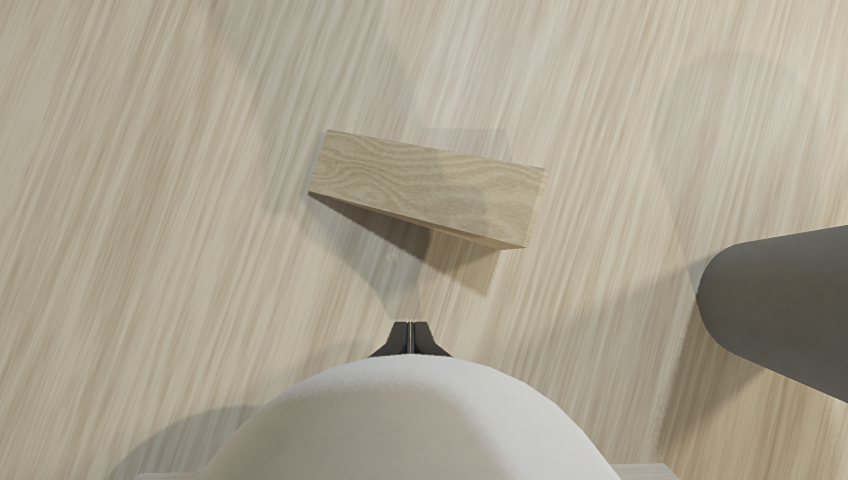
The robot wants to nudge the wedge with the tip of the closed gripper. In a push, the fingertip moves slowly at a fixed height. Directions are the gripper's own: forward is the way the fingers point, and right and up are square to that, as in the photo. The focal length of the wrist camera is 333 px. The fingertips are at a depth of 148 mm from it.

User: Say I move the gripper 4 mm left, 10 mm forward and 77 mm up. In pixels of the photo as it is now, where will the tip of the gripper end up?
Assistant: [403, 162]

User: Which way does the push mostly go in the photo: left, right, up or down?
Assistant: up

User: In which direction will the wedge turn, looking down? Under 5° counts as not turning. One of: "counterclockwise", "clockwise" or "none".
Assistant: clockwise
